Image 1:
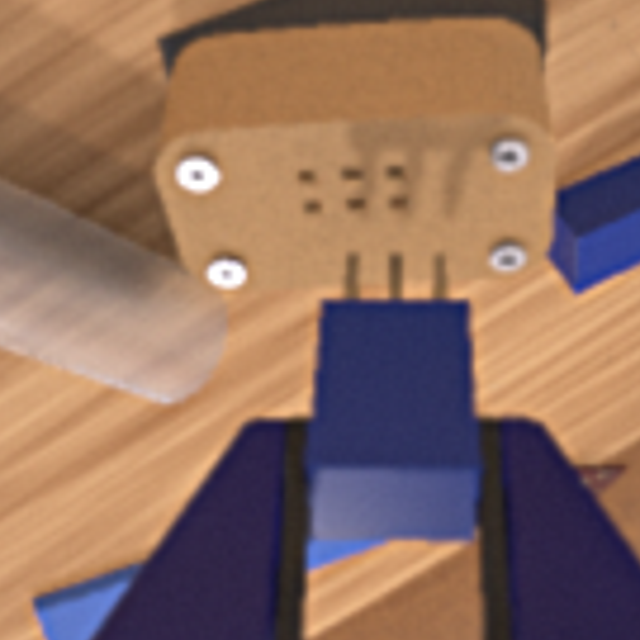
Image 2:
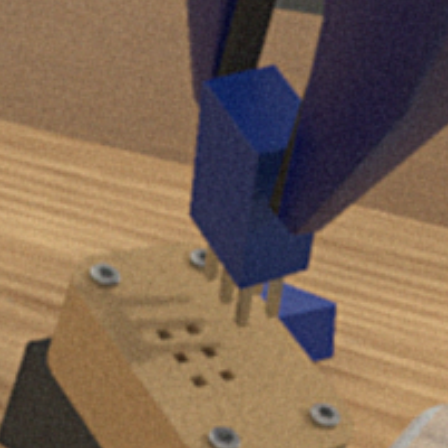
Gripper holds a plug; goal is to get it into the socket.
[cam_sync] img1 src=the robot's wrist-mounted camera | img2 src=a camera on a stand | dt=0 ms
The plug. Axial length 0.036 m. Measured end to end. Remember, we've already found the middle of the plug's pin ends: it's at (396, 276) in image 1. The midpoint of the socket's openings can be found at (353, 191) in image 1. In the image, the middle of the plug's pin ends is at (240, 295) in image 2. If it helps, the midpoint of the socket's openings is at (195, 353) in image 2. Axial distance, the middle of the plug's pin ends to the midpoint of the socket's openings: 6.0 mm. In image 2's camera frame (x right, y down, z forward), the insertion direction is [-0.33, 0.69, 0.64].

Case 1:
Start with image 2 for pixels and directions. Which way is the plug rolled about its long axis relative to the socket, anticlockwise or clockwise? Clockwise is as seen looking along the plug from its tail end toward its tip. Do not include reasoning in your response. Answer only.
Clockwise

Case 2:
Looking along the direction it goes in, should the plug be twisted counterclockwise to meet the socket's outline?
Yes.
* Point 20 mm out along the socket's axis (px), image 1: (350, 330)
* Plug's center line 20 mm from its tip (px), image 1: (394, 392)

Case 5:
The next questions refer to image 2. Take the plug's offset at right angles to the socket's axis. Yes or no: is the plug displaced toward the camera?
No

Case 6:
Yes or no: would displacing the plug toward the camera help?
Yes

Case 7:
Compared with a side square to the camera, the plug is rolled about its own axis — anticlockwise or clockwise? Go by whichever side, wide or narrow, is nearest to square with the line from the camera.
Anticlockwise
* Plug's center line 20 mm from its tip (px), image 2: (254, 196)

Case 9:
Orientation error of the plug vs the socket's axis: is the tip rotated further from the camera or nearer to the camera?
Further

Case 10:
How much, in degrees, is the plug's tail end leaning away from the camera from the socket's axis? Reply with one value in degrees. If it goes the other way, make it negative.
-9.6
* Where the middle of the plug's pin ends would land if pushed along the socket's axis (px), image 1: (395, 238)
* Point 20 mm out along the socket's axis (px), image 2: (235, 249)

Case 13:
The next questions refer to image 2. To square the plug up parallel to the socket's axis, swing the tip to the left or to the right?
Left

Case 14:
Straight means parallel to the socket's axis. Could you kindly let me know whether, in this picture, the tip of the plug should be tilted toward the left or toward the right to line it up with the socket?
The tip should be tilted toward the left.
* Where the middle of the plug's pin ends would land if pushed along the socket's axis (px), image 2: (229, 324)

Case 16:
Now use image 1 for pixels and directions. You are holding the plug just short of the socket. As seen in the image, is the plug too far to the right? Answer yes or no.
Yes
